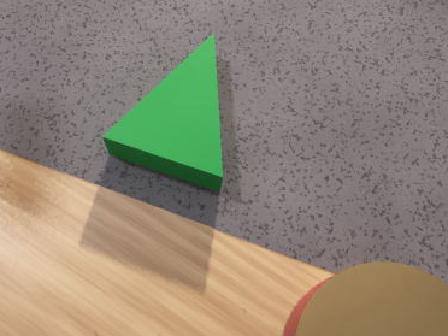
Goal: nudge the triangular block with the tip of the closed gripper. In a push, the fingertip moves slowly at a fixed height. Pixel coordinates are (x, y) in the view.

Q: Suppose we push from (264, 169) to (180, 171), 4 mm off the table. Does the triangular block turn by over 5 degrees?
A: Yes.
